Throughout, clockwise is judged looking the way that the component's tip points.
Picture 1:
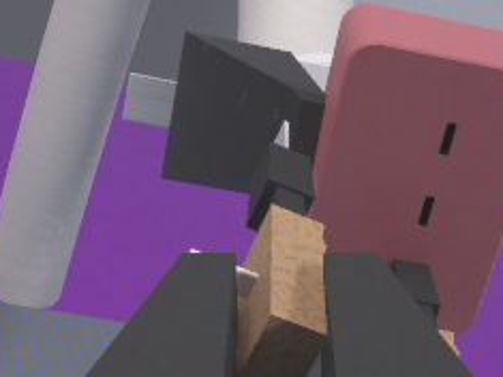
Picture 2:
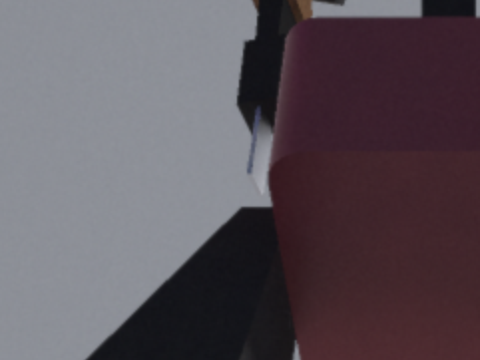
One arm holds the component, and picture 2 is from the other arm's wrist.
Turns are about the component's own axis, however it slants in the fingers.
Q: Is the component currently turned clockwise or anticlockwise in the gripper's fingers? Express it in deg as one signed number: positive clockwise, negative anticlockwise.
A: 24
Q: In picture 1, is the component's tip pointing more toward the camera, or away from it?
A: Away
